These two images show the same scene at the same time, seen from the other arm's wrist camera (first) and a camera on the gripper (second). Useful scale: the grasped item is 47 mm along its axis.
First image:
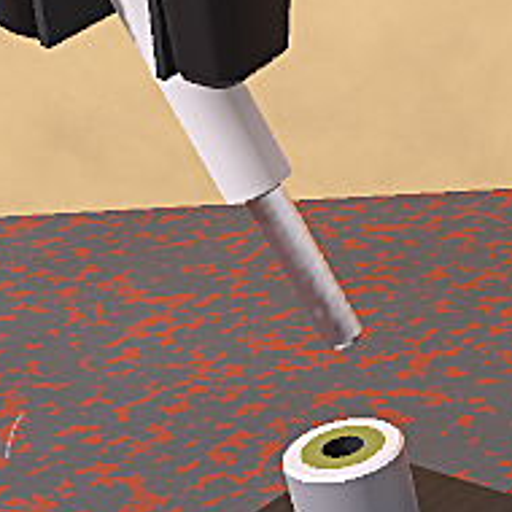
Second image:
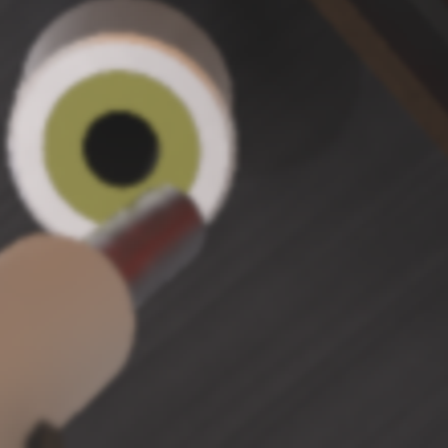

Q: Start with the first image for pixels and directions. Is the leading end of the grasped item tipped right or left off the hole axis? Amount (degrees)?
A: Right, 16 deg
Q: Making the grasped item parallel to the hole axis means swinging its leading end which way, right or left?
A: Left
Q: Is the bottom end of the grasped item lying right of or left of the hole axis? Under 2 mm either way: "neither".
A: Right
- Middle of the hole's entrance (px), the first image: (342, 446)
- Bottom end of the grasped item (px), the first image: (347, 341)
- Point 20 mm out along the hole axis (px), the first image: (301, 272)
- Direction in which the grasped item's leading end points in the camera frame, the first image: [0.39, 0.81, 0.43]
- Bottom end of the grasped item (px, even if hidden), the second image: (170, 222)
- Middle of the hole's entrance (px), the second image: (121, 148)
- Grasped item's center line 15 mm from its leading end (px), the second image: (79, 297)
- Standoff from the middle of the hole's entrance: 12.0 mm
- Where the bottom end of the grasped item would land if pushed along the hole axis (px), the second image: (172, 157)
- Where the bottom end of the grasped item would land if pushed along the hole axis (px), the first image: (370, 443)
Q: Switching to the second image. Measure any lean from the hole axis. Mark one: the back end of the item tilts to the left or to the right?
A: left
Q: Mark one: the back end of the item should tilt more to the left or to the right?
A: right
